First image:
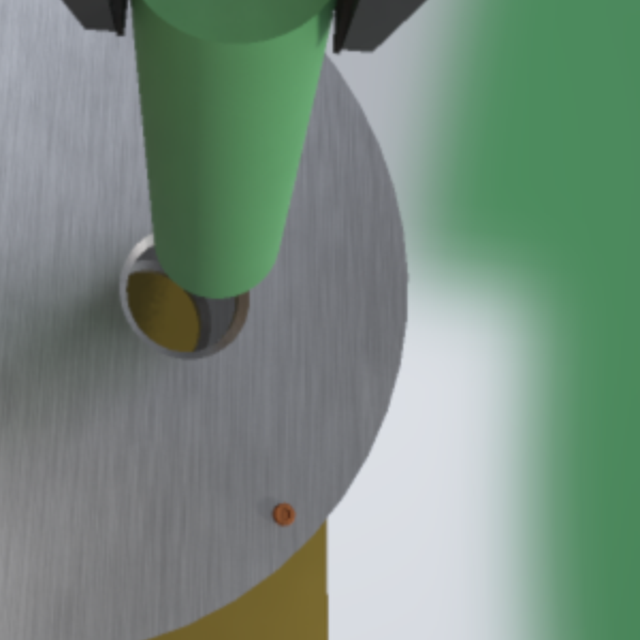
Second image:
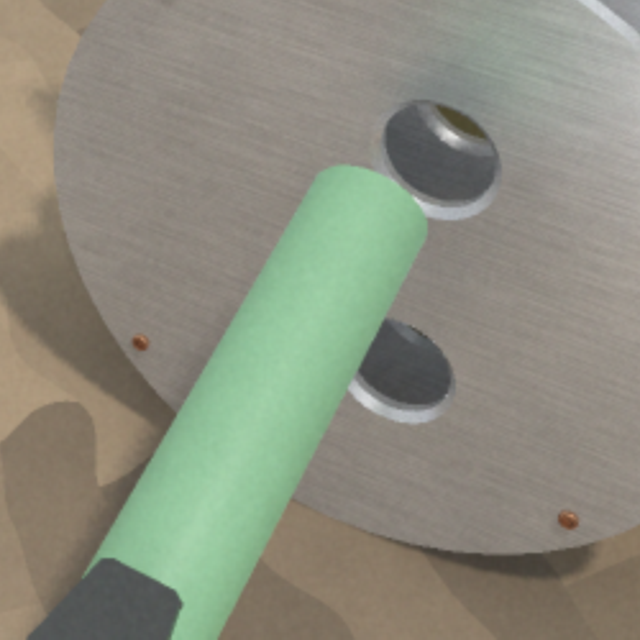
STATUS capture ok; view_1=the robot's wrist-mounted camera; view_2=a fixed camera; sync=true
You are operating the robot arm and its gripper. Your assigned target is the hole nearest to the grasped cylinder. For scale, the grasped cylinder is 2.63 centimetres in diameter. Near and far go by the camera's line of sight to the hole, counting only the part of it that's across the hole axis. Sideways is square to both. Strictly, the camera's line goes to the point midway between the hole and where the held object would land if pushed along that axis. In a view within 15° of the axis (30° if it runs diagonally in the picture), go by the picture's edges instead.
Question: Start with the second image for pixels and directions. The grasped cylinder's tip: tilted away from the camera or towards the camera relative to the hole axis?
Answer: towards

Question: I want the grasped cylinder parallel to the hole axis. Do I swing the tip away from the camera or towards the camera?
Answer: away

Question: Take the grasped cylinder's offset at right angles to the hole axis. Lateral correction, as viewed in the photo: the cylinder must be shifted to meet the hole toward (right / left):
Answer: Right

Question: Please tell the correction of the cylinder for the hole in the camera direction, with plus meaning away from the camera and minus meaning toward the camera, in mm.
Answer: -2.4 mm

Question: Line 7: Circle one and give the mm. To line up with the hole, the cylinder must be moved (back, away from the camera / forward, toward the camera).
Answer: Forward, toward the camera, 2.4 mm
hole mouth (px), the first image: (185, 291)
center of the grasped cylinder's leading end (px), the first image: (216, 237)
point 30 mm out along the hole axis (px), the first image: (227, 256)
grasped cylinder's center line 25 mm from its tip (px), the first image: (219, 196)
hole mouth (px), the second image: (434, 160)
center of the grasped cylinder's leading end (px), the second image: (369, 209)
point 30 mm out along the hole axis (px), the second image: (385, 231)
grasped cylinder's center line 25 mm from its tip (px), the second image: (321, 296)
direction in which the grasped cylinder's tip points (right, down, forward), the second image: [0.50, -0.66, 0.56]
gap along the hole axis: 24.0 mm
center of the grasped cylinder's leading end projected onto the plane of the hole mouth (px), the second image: (409, 154)
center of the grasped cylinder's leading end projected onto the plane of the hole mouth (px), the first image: (184, 266)
